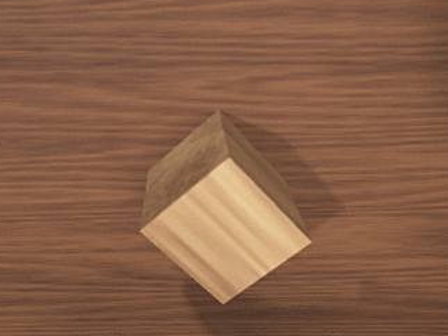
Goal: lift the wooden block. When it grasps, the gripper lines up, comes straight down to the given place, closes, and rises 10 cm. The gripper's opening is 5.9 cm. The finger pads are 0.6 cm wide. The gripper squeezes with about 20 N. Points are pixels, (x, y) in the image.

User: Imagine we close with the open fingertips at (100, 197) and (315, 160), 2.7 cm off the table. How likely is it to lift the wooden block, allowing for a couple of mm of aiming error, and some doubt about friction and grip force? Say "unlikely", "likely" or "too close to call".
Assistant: too close to call
